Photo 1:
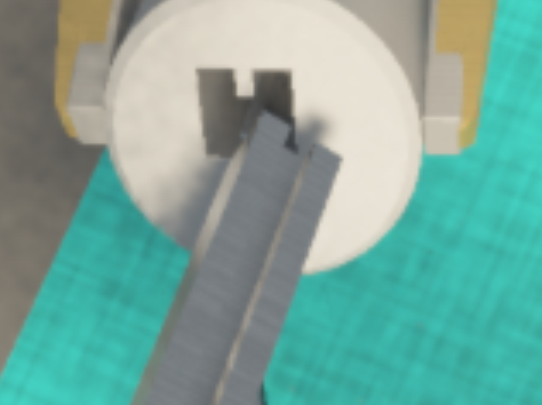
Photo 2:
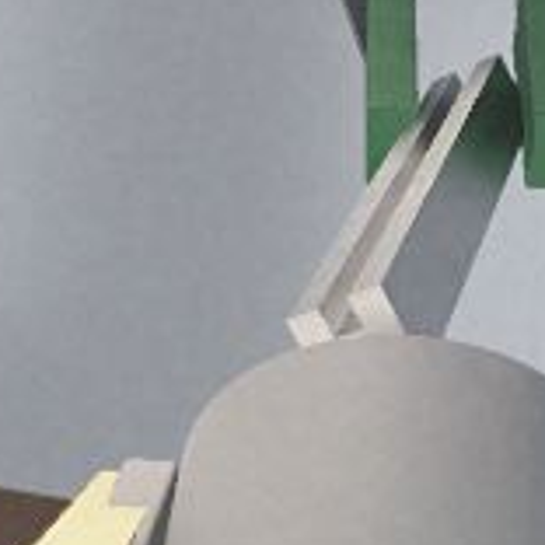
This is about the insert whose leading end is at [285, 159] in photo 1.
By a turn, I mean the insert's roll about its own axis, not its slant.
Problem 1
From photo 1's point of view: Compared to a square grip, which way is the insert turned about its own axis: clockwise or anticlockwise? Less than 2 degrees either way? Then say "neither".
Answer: Clockwise
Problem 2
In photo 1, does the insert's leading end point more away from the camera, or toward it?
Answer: Away
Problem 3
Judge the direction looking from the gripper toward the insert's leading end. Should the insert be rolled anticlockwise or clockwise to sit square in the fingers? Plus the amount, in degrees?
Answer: Anticlockwise, 29 degrees
